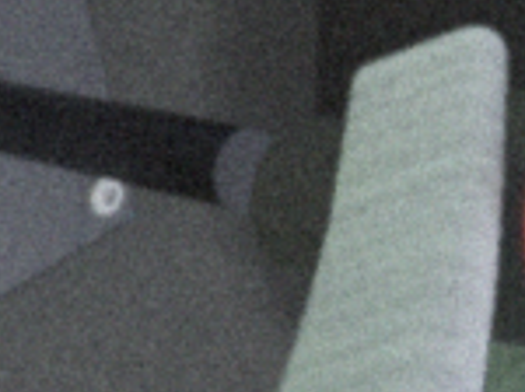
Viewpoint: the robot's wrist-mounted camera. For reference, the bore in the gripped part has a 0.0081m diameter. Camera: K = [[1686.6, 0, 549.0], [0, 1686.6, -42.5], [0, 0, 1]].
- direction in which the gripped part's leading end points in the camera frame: [-0.66, 0.06, 0.75]
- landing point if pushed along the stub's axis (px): (235, 180)
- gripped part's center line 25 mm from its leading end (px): (500, 213)
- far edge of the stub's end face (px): (275, 176)
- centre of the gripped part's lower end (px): (319, 198)
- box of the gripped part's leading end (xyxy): [248, 116, 385, 281]

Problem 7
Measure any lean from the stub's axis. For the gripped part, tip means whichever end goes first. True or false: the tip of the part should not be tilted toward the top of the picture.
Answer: False
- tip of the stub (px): (246, 169)

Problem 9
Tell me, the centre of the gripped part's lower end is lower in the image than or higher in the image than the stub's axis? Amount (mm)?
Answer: lower, 1 mm

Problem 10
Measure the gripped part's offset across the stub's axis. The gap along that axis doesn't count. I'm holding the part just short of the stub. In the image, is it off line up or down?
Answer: down
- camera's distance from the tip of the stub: 15.9 cm

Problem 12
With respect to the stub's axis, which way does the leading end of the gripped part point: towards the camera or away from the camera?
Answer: away

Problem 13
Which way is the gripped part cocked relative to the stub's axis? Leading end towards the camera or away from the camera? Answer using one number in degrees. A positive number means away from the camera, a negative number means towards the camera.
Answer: 14
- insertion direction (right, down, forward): [-0.80, -0.08, 0.59]
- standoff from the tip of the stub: 11 mm
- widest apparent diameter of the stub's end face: 85 px
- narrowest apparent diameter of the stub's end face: 60 px
